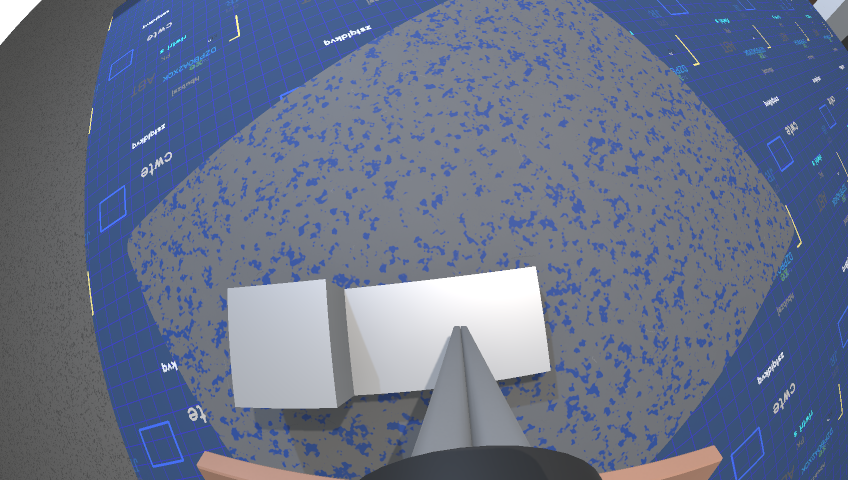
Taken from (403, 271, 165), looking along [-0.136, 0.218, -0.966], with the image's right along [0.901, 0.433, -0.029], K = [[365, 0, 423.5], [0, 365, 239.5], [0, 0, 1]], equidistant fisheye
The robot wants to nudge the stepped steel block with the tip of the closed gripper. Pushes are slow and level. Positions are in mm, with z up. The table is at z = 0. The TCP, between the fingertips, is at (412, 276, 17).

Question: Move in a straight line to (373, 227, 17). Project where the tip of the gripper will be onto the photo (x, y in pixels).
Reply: (320, 394)

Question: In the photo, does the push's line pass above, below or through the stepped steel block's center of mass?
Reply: Below it

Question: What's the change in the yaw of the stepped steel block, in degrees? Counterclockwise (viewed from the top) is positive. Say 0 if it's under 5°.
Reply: -18

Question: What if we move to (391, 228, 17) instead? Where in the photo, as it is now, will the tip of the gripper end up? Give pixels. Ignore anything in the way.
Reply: (361, 413)

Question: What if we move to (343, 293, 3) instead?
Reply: (339, 233)

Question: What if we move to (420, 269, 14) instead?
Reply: (469, 354)

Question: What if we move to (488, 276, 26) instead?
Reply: (626, 401)
